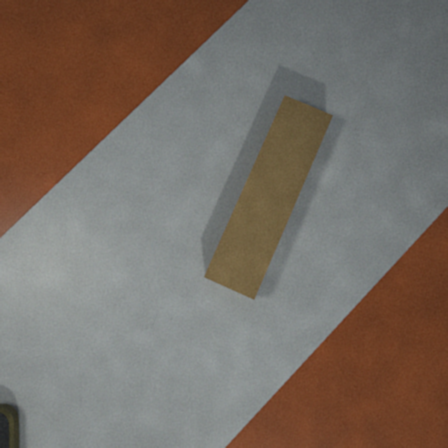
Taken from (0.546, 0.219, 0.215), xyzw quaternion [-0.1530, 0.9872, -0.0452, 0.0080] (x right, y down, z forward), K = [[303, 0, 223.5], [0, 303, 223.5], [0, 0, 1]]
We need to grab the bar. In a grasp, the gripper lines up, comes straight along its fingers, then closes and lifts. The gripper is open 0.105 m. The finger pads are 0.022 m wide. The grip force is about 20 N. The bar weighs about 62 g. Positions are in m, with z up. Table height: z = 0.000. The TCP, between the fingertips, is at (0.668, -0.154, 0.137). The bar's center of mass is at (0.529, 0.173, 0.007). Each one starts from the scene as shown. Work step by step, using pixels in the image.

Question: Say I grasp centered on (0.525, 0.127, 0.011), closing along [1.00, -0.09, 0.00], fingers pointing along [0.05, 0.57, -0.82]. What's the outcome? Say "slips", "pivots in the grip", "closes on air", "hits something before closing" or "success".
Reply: Open fingertips: (224, 106) and (365, 162)
Their height above the table: 0.011 m
Way in: clear.
The fingers overlap it by 0.012 m from their tips.
Width at the pads: 0.035 m
Once gripped, the pads press on it head-on.
Weight: about 62 g
Center of mass: (268, 196)
The pads can hold that.
Answer: success

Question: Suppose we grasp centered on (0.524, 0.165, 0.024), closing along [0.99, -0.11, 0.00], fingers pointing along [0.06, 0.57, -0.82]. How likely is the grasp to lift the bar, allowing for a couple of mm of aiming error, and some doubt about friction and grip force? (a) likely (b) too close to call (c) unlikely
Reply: Open fingertips: (207, 149) and (358, 214)
Their height above the table: 0.024 m
Way in: clear.
Between the pads: nothing. They close 0.004 m short of it.
Answer: c

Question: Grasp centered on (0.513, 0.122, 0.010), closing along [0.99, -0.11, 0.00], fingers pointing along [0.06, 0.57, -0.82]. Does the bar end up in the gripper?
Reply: Open fingertips: (243, 103) and (383, 162)
Their height above the table: 0.010 m
Way in: clear.
The fingers overlap it by 0.012 m from their tips.
Width at the pads: 0.037 m
Once gripped, the pads press on it head-on.
Weight: about 62 g
Center of mass: (268, 196)
The pads can hold that.
Answer: Yes

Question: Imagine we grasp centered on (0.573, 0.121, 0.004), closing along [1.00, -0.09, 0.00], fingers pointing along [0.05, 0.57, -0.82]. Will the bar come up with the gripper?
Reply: Open fingertips: (163, 85) and (297, 138)
Their height above the table: 0.004 m
Way in: a finger hits the bar at (312, 107).
Answer: No.
